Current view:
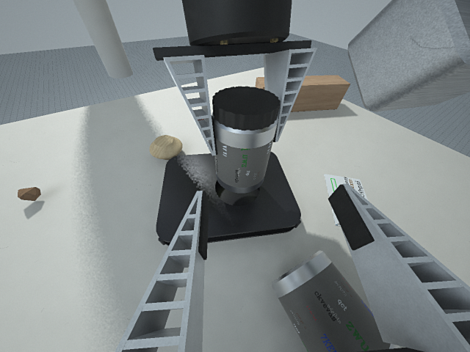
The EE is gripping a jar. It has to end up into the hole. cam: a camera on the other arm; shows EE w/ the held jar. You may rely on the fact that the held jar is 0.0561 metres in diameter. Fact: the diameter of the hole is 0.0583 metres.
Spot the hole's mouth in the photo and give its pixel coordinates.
x=237, y=186

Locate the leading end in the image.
x=240, y=175

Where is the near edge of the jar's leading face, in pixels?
x=238, y=192

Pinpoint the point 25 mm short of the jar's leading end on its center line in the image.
x=241, y=159

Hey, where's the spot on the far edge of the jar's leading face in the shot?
x=241, y=160

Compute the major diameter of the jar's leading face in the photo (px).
44

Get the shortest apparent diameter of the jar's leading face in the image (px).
32

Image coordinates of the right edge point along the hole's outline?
x=259, y=188

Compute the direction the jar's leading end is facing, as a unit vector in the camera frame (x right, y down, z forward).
[-0.03, 0.67, 0.74]

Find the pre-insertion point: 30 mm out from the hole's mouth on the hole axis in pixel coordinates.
x=239, y=171

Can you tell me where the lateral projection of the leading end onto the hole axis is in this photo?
x=238, y=173

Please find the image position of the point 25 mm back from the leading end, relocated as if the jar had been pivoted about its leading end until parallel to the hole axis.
x=241, y=160

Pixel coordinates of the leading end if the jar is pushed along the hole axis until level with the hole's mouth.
x=238, y=187

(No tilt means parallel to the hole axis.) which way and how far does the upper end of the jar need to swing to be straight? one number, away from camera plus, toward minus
-3°

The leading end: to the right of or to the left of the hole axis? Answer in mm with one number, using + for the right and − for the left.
1.8

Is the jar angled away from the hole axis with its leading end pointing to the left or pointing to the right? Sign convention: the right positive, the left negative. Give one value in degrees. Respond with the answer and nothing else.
1
